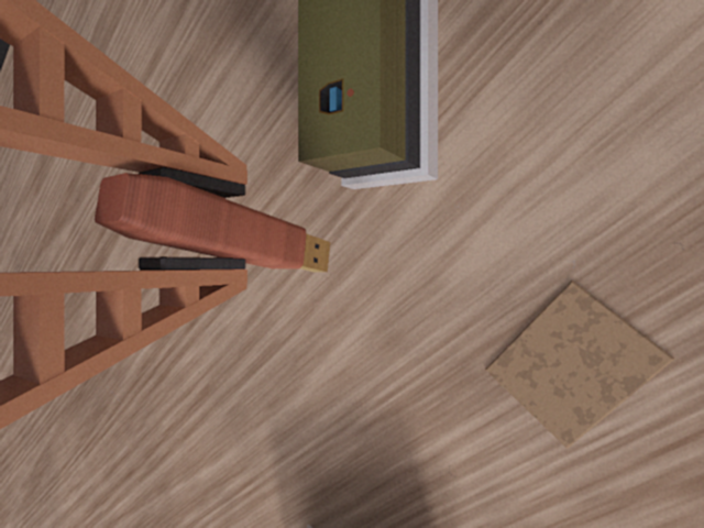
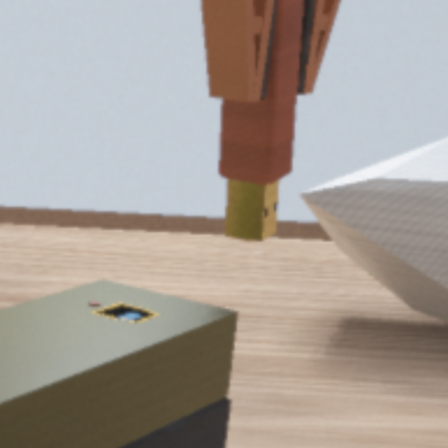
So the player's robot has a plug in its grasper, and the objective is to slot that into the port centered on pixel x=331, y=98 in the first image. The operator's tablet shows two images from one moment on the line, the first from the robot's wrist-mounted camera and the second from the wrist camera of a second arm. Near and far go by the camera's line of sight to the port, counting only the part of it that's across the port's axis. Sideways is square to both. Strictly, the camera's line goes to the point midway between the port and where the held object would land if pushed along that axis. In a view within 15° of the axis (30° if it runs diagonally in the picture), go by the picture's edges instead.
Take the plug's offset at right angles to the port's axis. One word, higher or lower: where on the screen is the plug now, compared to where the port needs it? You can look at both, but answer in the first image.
lower
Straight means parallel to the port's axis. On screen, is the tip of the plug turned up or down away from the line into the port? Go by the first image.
down
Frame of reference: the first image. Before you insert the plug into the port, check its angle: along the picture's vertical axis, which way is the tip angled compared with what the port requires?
Down
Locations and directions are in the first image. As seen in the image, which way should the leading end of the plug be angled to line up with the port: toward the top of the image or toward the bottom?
top
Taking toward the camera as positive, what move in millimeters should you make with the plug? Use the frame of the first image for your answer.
-16.3 mm
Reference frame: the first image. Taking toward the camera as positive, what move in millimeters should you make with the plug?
-16.3 mm
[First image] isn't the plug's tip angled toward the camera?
yes
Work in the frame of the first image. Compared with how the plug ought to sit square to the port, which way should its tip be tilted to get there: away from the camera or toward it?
Away from the camera
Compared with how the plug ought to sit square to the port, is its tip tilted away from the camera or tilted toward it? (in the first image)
Toward it
